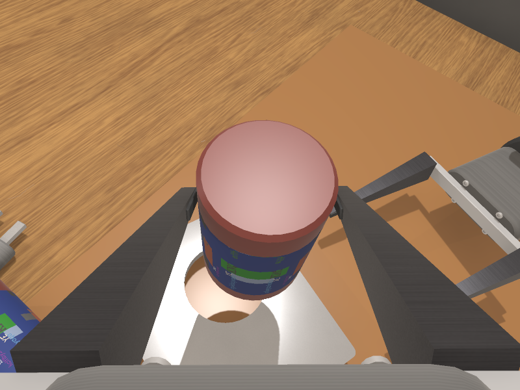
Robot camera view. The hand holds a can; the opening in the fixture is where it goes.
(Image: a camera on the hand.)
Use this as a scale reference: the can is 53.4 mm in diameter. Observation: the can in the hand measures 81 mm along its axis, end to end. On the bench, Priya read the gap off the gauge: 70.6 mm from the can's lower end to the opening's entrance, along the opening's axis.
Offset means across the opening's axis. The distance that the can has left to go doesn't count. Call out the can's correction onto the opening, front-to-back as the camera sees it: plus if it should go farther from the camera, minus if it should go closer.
+7.7 mm

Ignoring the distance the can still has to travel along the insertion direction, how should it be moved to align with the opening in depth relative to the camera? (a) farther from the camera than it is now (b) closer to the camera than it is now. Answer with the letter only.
a

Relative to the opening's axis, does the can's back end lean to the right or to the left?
Left

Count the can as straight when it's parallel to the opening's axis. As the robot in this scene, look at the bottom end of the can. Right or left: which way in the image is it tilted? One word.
right

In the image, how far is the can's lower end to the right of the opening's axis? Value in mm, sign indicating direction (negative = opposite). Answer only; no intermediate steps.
12.3

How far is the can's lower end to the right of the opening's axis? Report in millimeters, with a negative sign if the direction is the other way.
12.3

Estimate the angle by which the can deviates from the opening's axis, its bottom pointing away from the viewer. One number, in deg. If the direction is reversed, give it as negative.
5

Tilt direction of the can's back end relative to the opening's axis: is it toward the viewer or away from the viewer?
Toward
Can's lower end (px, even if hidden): (252, 252)
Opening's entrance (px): (225, 281)
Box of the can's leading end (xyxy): [207, 211, 297, 297]
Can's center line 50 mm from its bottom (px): (261, 211)
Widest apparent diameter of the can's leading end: 90 px
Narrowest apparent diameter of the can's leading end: 85 px
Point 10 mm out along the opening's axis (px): (226, 276)
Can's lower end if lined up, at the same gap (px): (234, 235)
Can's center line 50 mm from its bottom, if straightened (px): (267, 203)
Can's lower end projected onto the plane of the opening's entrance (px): (240, 296)
